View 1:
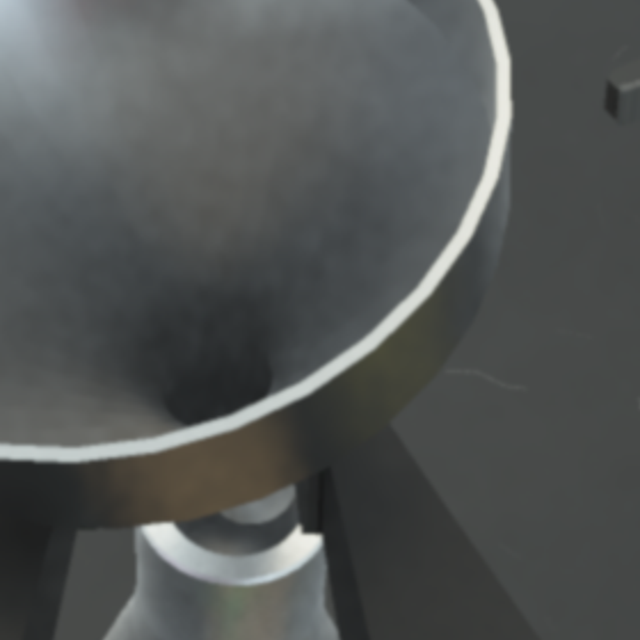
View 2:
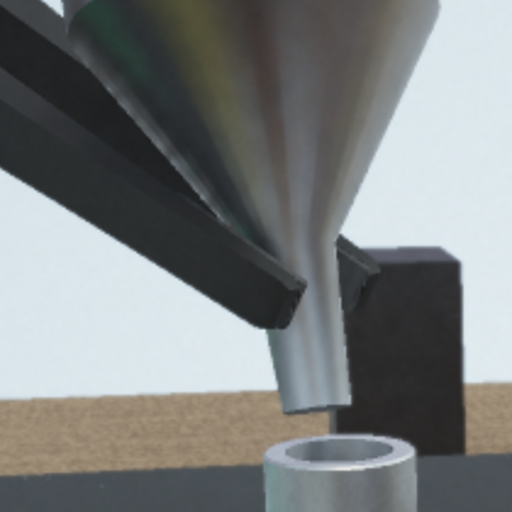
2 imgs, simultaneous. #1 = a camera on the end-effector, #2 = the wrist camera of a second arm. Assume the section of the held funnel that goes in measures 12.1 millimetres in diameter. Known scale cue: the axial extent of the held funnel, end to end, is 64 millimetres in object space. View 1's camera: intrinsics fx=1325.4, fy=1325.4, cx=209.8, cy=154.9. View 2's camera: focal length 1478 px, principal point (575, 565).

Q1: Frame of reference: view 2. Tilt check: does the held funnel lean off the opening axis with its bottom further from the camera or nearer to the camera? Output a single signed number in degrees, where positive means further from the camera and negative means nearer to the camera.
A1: -16

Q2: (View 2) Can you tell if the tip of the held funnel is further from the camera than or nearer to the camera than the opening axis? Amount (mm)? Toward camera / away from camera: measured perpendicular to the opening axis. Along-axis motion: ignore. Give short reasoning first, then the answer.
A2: View 2: bottom at (317, 409), opening at (339, 450)
View 1: bottom at (252, 478), opening at (235, 494)
Let g be the gap along the axis, d the offset away from view 2's camera, and s the offset to the right in view 2
s ≈ -2.8 mm
In view 2 it looks 5.8 mm out along the axis: 0.98 g + 0.22 d = 5.8
In view 1 it looks 1.7 mm across the axis (right is positive): -0.83 d - 0.55 s = 1.7
Solving: g = 6.0 mm, d = -0.2 mm
Final answer: nearer, 0.2 mm

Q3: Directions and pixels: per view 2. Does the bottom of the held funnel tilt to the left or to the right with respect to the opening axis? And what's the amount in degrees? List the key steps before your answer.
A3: Bottom at (317, 409)
50 mm back along its center line: (263, 55)
If it were straight, that would be at (298, 34)
The difference has a component of 38.6 px to the left
At about 7.49 px/mm, that's 38.6 / 7.49 = 5.2 mm
Its top leans asin(5.2 / 50) = 6° that way, so its bottom points to the right
Final answer: right, 6°
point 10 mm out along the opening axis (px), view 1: (238, 435)
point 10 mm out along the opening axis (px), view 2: (336, 380)
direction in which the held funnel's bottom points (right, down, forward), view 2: [0.15, 0.99, 0.04]
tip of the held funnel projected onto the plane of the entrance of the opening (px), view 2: (319, 451)
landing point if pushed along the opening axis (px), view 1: (249, 513)

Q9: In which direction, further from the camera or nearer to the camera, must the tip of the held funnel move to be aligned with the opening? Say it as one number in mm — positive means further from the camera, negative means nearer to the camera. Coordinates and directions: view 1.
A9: 2.3
